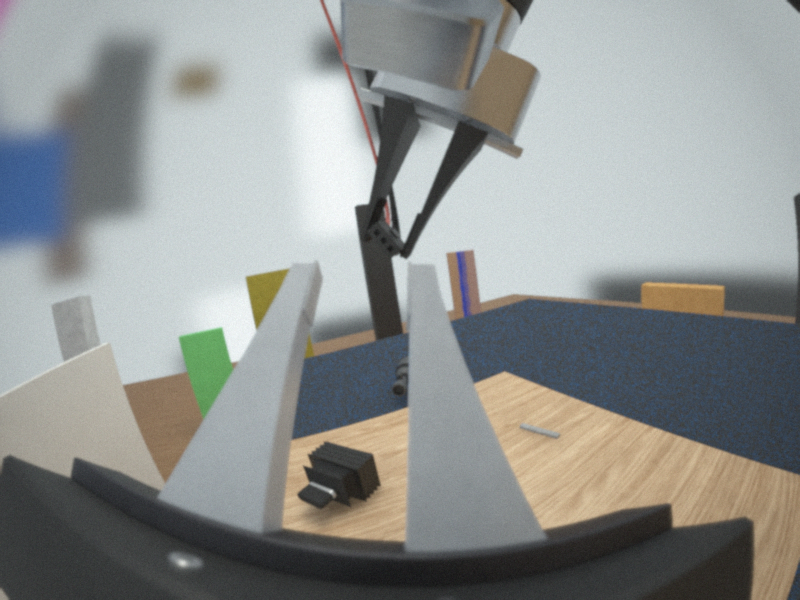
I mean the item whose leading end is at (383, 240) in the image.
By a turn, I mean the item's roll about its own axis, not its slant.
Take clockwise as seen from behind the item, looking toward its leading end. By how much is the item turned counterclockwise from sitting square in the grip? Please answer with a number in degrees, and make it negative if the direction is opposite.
27.0
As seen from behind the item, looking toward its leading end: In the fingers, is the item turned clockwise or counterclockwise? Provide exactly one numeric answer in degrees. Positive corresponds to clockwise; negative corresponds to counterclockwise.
-27.0
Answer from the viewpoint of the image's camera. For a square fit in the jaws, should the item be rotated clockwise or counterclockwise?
Counterclockwise
